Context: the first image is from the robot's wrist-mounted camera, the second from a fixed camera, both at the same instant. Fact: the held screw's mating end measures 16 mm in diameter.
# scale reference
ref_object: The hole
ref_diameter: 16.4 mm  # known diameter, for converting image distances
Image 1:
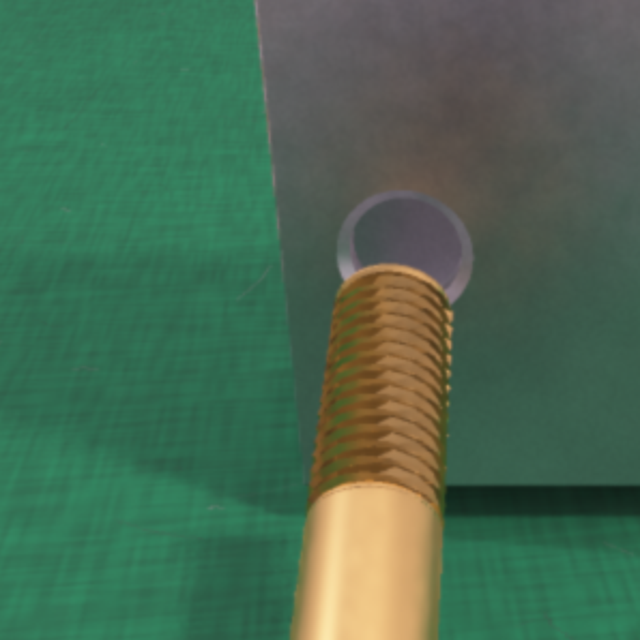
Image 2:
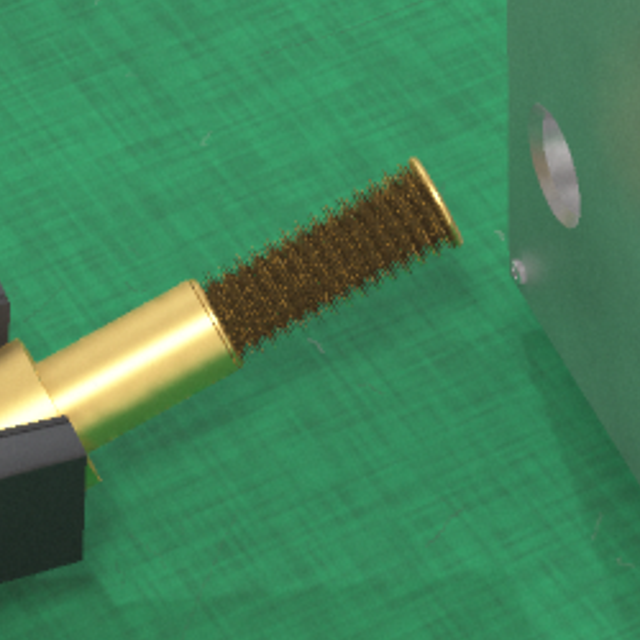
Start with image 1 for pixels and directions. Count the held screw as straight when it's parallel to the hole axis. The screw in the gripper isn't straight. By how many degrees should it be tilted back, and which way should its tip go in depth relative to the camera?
16°, tip away from the camera
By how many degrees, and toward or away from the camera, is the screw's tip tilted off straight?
16 degrees, toward the camera.
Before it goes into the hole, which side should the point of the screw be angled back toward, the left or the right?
It should be angled back toward the right.
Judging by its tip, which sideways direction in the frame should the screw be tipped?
Right
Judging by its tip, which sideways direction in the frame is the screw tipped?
Left
